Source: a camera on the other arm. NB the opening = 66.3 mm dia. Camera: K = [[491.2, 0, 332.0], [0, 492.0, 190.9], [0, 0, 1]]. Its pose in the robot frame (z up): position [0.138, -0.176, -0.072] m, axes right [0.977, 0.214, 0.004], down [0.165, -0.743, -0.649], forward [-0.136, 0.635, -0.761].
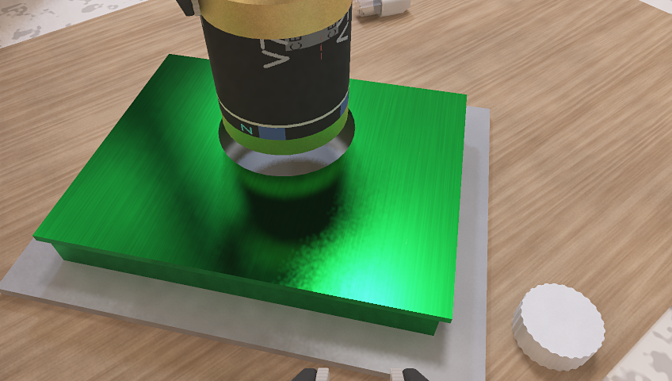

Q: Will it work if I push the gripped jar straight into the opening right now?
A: Yes. It's lined up and straight, so guide it straight in.
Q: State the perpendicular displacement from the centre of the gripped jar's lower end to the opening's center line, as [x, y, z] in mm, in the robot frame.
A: [0.3, -0.4, 0.0]
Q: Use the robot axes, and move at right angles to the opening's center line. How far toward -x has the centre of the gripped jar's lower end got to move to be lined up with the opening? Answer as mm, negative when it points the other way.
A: -0.3
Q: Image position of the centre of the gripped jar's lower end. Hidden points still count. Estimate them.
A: (285, 114)
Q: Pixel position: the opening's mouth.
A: (287, 125)
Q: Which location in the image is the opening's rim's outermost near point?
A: (291, 175)
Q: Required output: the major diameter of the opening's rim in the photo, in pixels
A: 137 px
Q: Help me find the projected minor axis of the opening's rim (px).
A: 92 px
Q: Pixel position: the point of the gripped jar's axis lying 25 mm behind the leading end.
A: (282, 70)
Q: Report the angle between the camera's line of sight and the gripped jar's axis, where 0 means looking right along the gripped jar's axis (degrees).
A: 50 deg
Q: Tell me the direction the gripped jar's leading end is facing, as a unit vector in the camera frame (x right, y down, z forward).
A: [-0.01, 0.65, 0.76]
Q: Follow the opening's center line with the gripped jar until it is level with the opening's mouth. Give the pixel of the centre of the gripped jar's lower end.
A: (286, 125)
